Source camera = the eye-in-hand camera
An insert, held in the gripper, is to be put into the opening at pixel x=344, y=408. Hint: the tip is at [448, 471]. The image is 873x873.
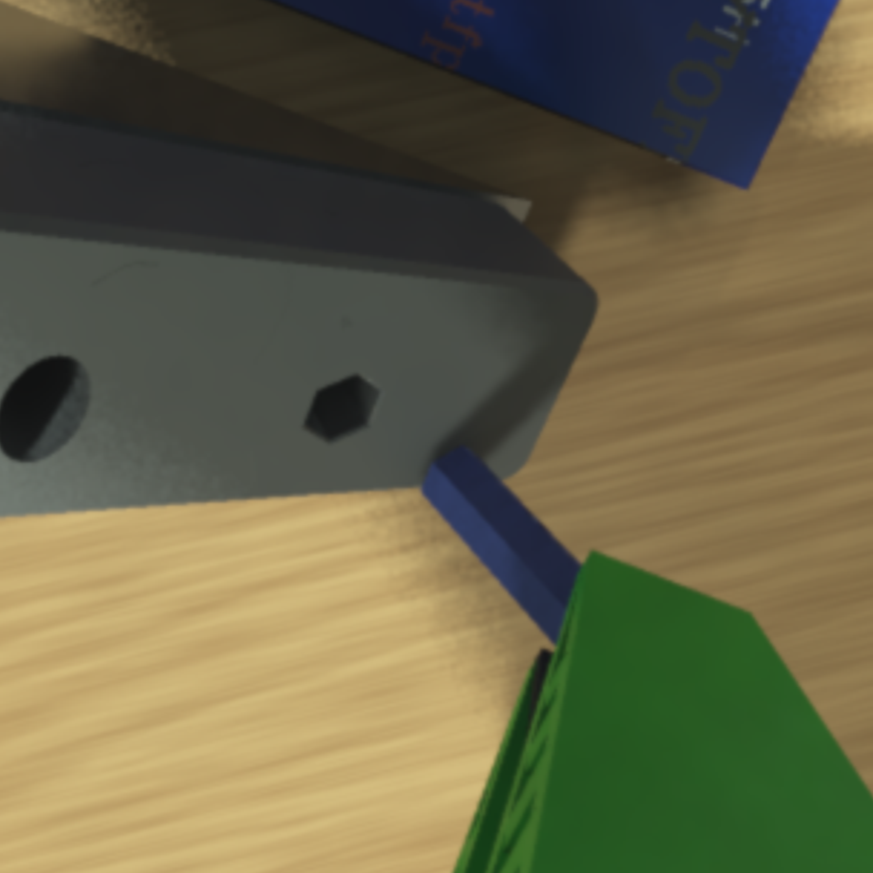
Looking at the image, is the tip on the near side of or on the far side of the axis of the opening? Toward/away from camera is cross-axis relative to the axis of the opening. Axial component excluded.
Far side
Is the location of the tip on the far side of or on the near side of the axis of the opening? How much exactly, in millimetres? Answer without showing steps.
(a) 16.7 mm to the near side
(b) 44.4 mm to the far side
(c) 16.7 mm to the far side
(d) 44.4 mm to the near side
c
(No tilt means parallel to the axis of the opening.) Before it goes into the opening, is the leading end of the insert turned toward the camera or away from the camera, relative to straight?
toward
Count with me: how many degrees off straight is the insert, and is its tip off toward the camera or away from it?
5 degrees, toward the camera.
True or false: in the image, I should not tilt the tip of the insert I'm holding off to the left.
True
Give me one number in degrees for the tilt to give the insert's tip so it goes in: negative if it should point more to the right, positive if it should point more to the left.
-6°
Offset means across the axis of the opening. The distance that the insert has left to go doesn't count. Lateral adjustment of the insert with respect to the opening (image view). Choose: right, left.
Left
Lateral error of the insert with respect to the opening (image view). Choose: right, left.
Right
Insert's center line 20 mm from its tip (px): [561, 596]
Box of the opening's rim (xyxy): [306, 377, 380, 439]
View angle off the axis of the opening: 45 degrees
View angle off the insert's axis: 57 degrees
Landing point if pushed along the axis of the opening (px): [445, 468]
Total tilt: 8 degrees
